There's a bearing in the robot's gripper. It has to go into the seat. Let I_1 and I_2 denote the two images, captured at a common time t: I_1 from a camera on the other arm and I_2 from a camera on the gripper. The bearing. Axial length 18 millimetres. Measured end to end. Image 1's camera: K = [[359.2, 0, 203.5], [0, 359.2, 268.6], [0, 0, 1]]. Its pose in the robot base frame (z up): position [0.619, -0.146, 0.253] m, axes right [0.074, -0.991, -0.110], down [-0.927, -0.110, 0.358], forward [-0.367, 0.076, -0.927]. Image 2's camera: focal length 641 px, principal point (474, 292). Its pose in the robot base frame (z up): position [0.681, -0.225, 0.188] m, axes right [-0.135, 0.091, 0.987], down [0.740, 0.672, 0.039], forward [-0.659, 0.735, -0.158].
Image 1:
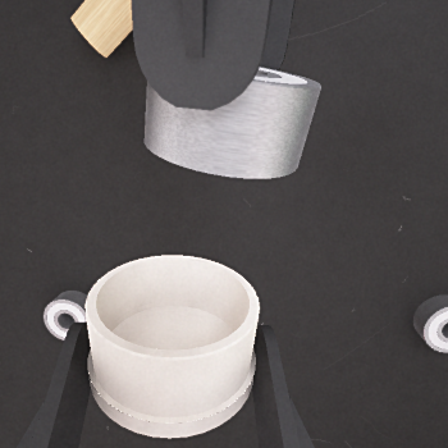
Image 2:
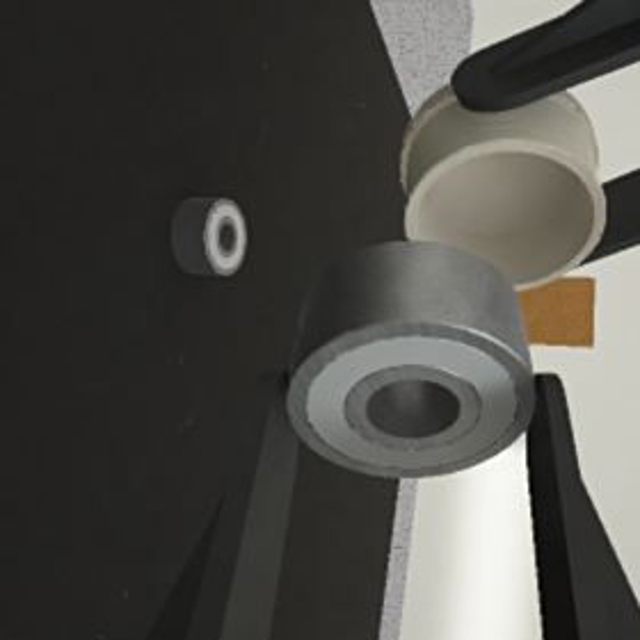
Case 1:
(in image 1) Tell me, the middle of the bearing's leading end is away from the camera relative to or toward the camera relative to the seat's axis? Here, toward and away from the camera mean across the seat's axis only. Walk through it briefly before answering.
Image 1: leading end at (221, 149), seat at (174, 296)
Image 2: leading end at (413, 328), seat at (505, 225)
Let g be the gap along the axis, d the offset away from image 1's camera, and s the offset to the right in image 1
s ≈ 10.0 mm
In image 1 it looks 35.9 mm out along the axis: 0.81 g + 0.58 d - 0.04 s = 35.9
In image 2 it looks -17.3 mm across the axis (right is positive): -1.0 d - 0.1 s = -17.3
Solving: g = 33.1 mm, d = 16.3 mm
Answer: Away

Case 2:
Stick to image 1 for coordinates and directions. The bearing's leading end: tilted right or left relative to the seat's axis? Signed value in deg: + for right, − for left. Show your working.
Leading end at (221, 149)
10 mm back along its center line: (229, 105)
If it were straight, that would be at (225, 104)
The difference has a component of 3.9 px right
At about 4.35 px/mm, that's 3.9 / 4.35 = 0.9 mm
Its tail end leans asin(0.9 / 10) = 5° that way, so its leading end points left
Answer: -5

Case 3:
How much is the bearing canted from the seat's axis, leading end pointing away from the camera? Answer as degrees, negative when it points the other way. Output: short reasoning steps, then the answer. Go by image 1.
If it were straight, the bearing would be seen about 77° from end-on
It's seen about 75° from end-on
Its tail end leans 77 - 75 = 2° toward the camera, so its leading end points away from the camera
Answer: 2
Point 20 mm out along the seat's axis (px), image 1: (175, 223)
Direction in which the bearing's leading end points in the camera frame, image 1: [-0.14, 0.82, 0.56]
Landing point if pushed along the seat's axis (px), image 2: (418, 204)
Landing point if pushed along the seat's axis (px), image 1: (212, 265)
